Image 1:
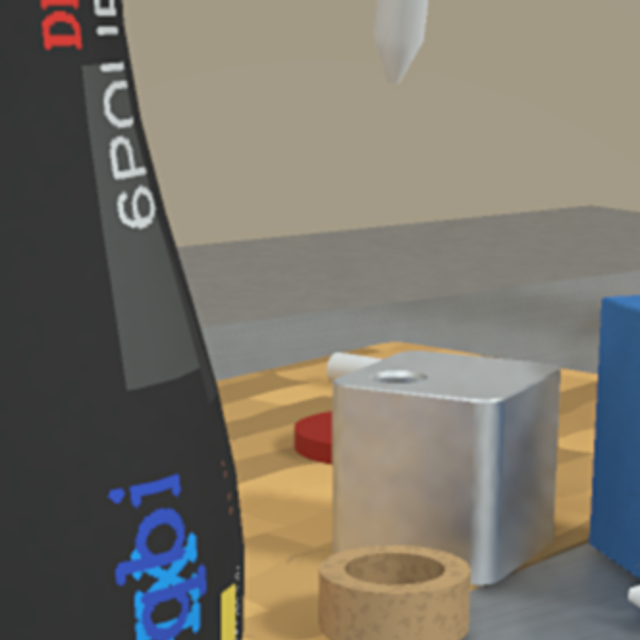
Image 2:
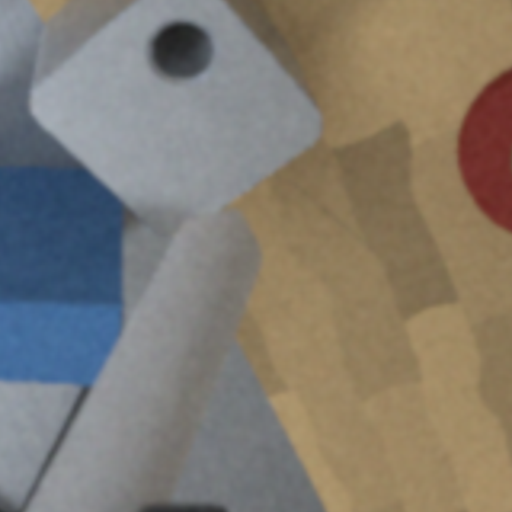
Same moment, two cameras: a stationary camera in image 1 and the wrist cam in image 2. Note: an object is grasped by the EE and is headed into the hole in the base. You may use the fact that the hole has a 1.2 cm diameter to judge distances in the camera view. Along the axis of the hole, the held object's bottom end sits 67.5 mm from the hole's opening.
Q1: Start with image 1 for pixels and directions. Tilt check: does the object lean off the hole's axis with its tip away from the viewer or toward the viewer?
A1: Away
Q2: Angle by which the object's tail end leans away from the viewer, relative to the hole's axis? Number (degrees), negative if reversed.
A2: -16.4
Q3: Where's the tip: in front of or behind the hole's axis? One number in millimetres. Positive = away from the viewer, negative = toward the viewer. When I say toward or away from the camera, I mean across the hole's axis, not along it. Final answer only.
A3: 1.9
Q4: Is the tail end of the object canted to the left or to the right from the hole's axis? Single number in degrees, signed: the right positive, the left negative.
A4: 5.6
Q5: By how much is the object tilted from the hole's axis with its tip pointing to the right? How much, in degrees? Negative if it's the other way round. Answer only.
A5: -5.6
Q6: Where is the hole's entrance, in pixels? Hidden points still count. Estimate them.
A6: (397,377)
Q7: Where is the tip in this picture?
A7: (393,81)
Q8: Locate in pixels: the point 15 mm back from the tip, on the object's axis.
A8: (401,15)
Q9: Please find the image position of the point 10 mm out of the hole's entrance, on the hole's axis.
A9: (398,335)
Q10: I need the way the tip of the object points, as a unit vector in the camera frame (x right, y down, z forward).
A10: [-0.08, 0.81, 0.59]
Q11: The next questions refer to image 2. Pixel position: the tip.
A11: (233,217)
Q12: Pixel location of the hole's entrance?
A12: (183,52)
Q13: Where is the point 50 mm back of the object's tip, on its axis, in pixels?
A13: (121,462)
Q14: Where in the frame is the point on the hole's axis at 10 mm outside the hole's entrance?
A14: (186,70)
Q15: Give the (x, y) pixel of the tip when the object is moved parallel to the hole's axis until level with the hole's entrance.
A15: (195,48)
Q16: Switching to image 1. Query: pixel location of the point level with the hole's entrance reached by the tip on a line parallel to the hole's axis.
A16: (390,375)
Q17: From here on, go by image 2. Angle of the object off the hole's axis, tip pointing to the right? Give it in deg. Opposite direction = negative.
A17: 16.6
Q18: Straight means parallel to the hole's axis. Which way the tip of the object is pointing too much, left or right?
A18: It points too much to the right.
